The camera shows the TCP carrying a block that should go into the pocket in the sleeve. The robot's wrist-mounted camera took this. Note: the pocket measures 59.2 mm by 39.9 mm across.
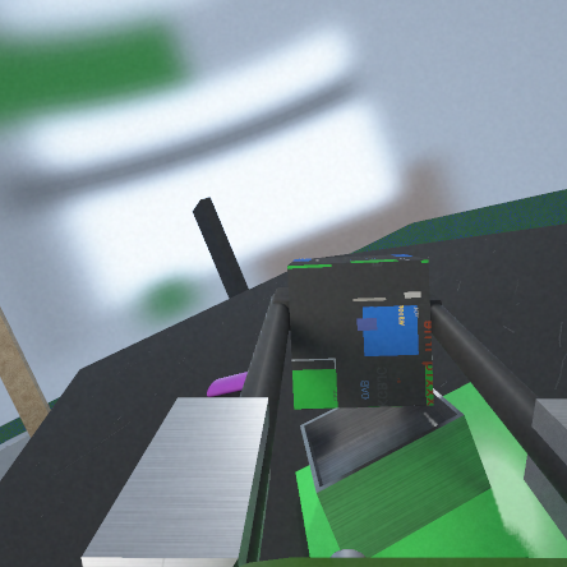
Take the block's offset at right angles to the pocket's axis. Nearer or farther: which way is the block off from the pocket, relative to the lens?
Farther
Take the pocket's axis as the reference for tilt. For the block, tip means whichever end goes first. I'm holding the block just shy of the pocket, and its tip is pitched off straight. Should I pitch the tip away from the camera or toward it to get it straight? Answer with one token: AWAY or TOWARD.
AWAY
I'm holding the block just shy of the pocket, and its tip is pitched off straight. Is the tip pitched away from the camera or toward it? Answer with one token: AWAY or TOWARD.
TOWARD
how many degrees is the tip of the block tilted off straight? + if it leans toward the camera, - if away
+3°
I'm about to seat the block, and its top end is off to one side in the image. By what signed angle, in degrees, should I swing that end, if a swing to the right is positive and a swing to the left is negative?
-19°
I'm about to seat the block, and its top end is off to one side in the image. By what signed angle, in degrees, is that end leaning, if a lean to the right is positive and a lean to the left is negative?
19°
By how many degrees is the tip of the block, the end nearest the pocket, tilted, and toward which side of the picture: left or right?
19° to the left
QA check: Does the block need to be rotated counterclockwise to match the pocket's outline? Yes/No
Yes
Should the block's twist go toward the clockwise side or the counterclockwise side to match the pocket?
counterclockwise
